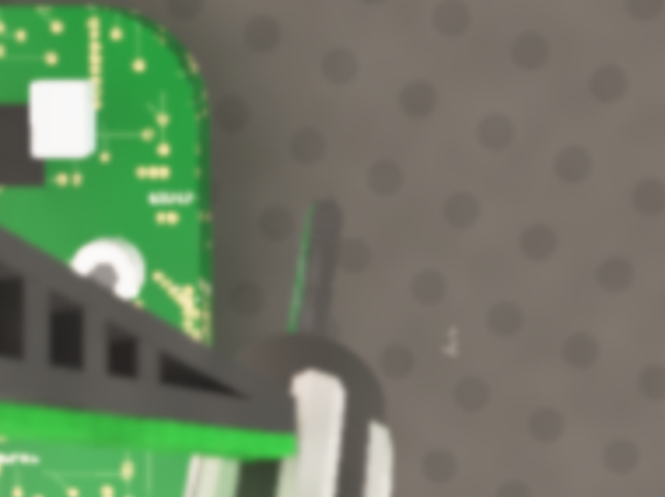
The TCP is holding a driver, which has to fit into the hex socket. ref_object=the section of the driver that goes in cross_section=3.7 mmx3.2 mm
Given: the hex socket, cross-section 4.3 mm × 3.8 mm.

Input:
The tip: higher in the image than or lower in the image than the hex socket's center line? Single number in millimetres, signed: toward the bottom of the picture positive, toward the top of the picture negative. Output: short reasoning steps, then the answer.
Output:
Tip at [325, 212], hex socket at [102, 277]
Gap along the axis ≈ 18.6 mm
Pushed straight in, it lands at [340, 191]
Its miss has a component of 89.8 px toward the top of the picture
Scale that way ≈ 9.31 px/mm
Offset = 89.8 / 9.31 = 9.6 mm
Final answer: -9.6
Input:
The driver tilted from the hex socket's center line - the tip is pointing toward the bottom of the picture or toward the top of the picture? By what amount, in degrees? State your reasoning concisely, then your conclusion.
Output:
Tip at [325, 212]
30 mm back along its center line: [303, 373]
If it were straight, that would be at [294, 254]
The difference has a component of 123.3 px toward the bottom of the picture
At about 11.51 px/mm, that's 123.3 / 11.51 = 10.7 mm
Its back end leans asin(10.7 / 30) = 21° that way, so its tip points toward the top of the picture
Final answer: up, 21 degrees
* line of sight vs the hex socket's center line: 14 degrees
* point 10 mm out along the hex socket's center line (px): [85, 291]
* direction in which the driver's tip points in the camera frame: [0.10, -0.62, 0.78]
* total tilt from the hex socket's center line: 21 degrees
